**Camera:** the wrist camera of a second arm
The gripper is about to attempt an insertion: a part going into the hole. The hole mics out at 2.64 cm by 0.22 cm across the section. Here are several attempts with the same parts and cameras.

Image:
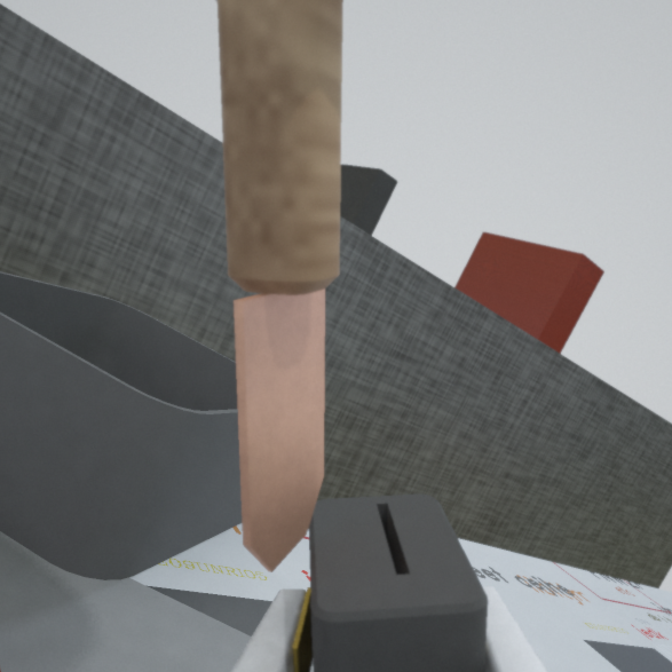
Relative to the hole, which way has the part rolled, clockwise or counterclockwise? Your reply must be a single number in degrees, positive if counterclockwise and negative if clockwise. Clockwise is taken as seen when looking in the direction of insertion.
-25

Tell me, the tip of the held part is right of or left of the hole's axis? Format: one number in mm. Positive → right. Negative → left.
-17.1

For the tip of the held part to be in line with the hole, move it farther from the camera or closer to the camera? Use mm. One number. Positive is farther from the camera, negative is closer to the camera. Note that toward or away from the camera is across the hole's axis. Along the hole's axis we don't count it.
+7.3
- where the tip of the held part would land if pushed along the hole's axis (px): (288, 559)

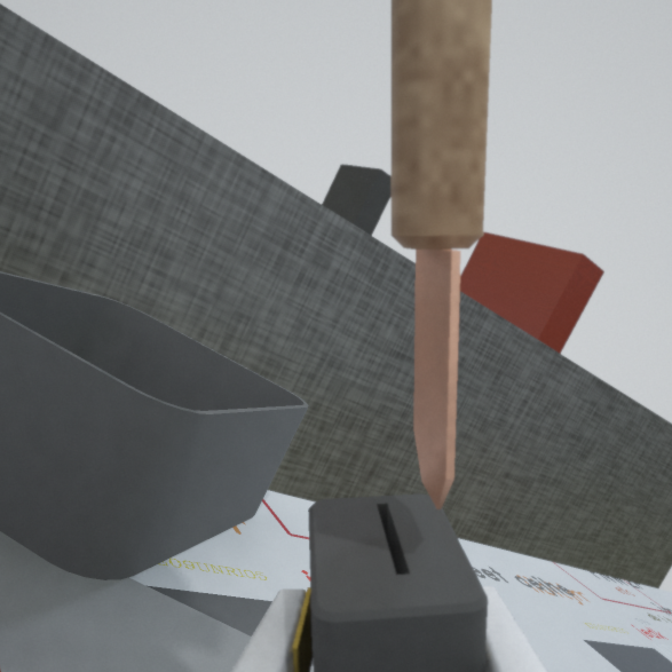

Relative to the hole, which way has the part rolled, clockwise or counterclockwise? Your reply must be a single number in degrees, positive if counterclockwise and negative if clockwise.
+1

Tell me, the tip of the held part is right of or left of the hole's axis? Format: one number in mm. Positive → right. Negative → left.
+6.8

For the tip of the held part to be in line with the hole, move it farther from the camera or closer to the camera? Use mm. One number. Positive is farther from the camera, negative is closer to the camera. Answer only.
-3.2
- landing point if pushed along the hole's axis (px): (430, 527)

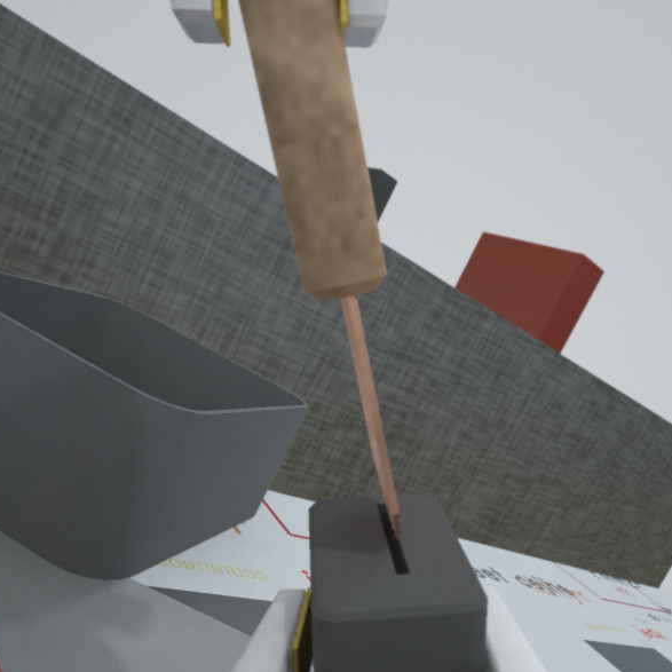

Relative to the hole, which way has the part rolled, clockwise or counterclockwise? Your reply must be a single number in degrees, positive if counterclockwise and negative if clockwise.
0

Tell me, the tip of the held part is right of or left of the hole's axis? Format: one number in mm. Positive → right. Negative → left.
+0.3

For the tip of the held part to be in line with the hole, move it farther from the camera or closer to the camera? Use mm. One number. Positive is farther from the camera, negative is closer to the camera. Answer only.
-4.3
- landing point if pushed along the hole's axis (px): (393, 523)

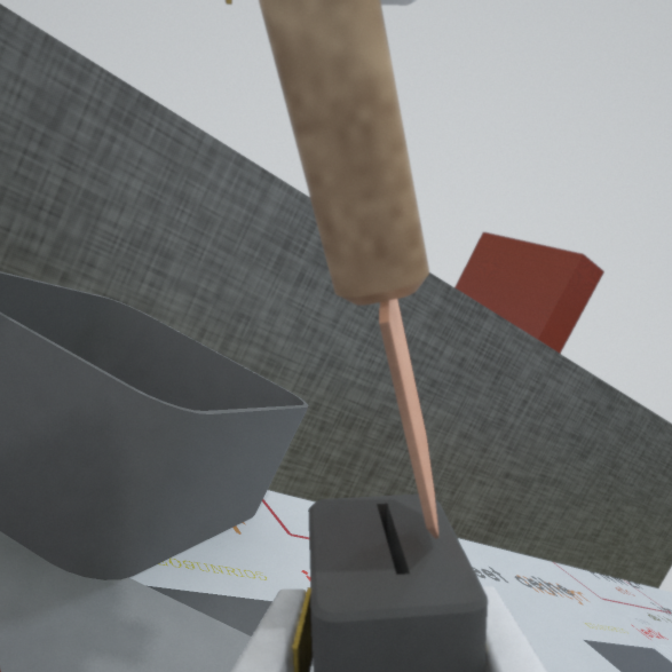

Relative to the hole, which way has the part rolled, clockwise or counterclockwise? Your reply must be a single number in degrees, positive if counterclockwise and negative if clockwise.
-9

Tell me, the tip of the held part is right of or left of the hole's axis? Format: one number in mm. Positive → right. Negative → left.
+7.4

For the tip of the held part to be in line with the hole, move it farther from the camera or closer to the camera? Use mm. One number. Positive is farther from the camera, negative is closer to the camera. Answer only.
-1.5
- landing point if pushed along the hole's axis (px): (434, 531)
